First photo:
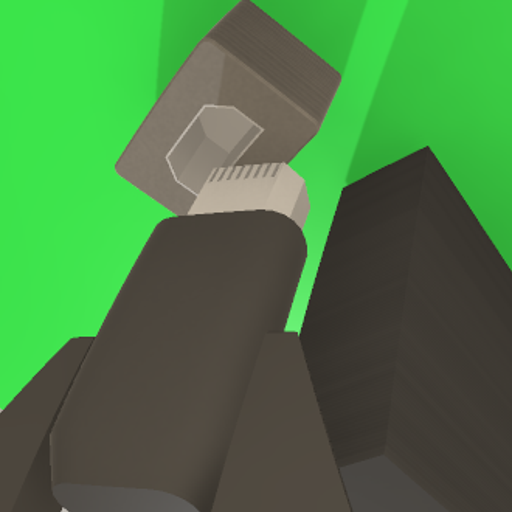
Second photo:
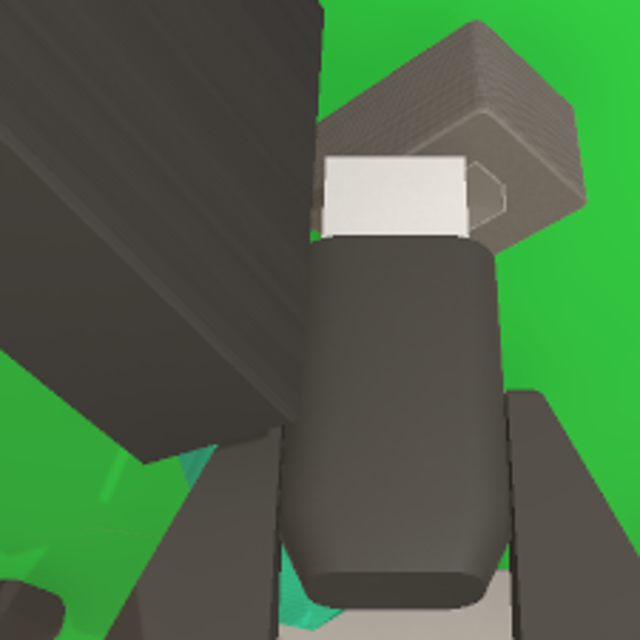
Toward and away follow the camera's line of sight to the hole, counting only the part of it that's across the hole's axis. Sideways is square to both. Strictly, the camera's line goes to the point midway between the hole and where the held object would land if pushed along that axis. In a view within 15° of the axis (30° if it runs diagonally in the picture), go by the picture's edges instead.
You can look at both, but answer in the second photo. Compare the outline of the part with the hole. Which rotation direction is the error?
Clockwise

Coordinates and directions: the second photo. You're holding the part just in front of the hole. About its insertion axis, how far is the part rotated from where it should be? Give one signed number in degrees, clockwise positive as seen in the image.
+42°

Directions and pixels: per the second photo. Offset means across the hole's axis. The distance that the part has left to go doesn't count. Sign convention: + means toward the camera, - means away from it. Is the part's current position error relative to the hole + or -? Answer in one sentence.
The error is +.

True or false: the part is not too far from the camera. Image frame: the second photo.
True

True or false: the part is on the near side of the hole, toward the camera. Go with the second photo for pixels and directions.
True

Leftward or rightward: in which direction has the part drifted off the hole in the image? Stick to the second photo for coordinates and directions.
Leftward
